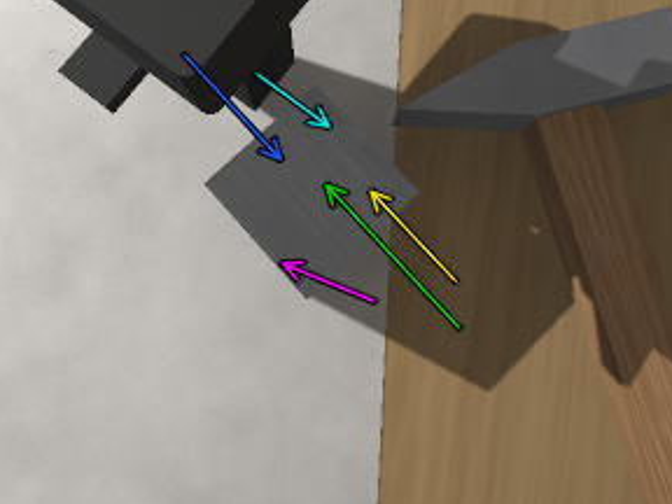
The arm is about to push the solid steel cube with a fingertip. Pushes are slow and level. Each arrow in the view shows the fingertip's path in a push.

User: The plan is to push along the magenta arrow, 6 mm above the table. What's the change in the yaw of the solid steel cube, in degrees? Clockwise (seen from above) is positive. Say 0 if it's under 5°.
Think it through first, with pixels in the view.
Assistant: The push goes from (374, 301) to (283, 263).
In the view, it goes mostly left.
The center of mass is at (311, 196). Projected to the push's height, it's at (312, 202).
The push's line passes below the center of mass.
Pushing left, below the center of mass, turns it clockwise.
Answer: 31
